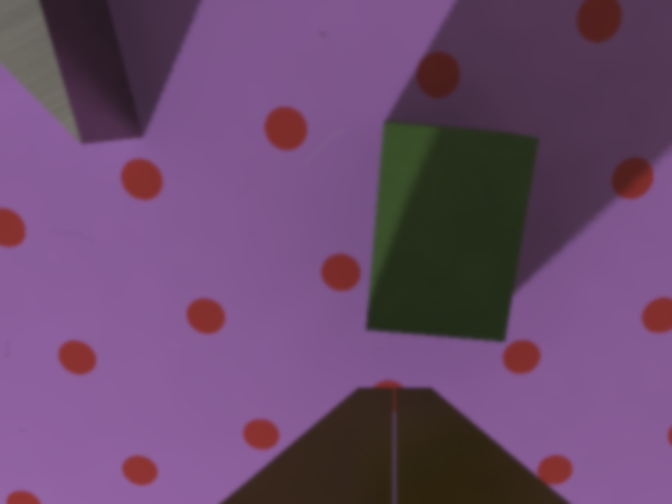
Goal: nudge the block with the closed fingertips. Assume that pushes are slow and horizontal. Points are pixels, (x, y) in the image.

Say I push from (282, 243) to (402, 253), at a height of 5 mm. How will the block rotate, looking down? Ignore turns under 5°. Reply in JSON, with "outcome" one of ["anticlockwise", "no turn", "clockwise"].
{"outcome": "anticlockwise"}
